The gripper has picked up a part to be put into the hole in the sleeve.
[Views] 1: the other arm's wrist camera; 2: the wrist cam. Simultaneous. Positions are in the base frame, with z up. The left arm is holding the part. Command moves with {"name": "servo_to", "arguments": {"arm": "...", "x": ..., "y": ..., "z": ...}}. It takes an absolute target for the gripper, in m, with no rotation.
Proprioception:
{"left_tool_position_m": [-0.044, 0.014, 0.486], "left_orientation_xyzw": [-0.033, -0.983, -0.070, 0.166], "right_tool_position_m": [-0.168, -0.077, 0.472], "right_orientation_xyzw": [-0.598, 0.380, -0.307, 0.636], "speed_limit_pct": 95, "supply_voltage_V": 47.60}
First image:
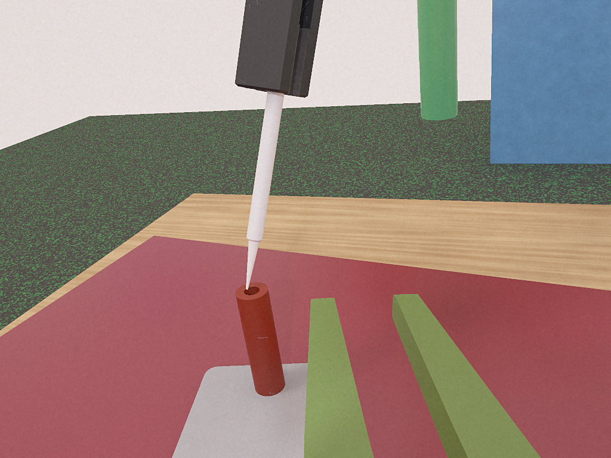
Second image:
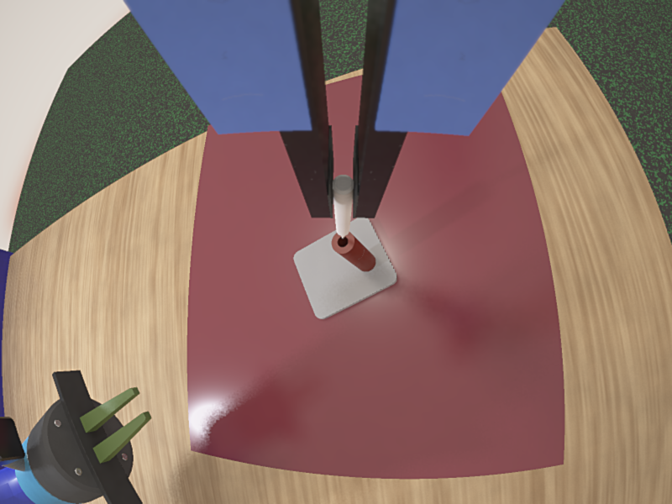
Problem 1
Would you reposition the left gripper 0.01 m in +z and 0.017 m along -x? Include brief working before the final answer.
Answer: Now at [-0.044, 0.014, 0.486]
Move by [-0.017, 0.000, 0.010]
x: -0.044 - 0.017 = -0.061
y: 0.014 + 0.000 = 0.014
z: 0.486 + 0.010 = 0.496
Answer: {"name": "servo_to", "arguments": {"arm": "left", "x": -0.061, "y": 0.014, "z": 0.496}}

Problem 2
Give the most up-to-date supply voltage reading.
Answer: 47.60 V

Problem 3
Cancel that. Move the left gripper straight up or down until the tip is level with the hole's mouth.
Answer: {"name": "servo_to", "arguments": {"arm": "left", "x": -0.044, "y": 0.014, "z": 0.486}}
